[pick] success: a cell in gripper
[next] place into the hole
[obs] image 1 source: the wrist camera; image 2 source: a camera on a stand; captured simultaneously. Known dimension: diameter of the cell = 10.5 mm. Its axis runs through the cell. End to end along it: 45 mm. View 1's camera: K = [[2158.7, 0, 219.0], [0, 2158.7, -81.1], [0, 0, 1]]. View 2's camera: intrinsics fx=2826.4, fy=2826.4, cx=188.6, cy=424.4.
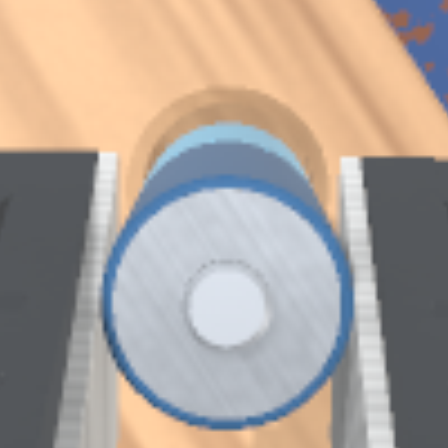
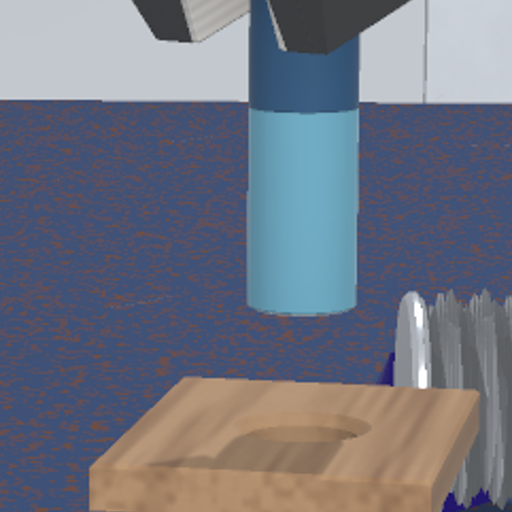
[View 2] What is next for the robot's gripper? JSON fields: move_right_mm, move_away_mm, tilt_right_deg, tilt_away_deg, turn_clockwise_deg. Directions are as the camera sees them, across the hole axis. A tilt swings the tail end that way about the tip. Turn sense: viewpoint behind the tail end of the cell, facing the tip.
{"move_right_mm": 0.2, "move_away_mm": 0.2, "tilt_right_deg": 0, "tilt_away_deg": 0, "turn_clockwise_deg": 0}
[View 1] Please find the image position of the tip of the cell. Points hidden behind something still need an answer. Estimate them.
(227, 208)
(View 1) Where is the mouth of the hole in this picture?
(227, 188)
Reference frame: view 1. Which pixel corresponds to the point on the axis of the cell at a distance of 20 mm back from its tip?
(227, 242)
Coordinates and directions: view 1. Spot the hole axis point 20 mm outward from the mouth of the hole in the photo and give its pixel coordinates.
(227, 215)
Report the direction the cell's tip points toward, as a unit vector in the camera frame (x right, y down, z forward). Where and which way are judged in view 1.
[0.00, 0.04, 1.00]
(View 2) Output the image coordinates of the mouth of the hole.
(302, 426)
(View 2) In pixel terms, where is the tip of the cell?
(301, 307)
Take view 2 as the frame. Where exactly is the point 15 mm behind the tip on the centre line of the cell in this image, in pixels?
(303, 152)
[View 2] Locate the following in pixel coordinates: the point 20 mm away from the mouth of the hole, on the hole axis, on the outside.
(304, 223)
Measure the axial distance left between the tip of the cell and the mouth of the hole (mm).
11.8
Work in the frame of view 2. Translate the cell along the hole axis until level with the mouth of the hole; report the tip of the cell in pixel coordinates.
(300, 427)
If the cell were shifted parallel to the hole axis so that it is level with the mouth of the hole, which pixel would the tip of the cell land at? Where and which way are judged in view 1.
(227, 192)
